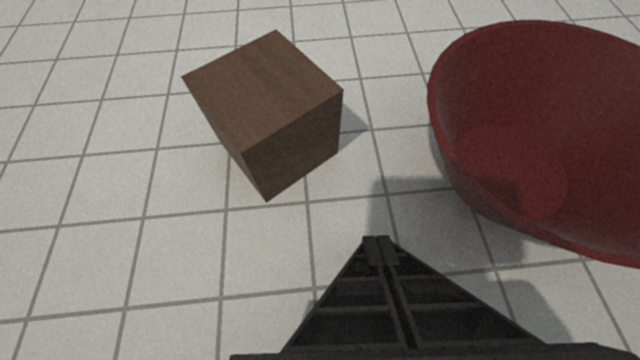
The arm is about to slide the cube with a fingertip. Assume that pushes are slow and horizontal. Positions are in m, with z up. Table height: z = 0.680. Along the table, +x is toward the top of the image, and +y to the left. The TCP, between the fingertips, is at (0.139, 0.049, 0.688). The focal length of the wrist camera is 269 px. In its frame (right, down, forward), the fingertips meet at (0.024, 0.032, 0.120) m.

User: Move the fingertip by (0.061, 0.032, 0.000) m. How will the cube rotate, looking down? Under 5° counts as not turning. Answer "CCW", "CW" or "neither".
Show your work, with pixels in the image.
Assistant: The push goes from (374, 251) to (306, 138).
In the image, it goes mostly up.
The center of mass is at (270, 120). Projected to the push's height, it's at (276, 139).
The push's line passes right of the center of mass.
Pushing up, right of the center of mass, turns it counterclockwise.
Answer: CCW
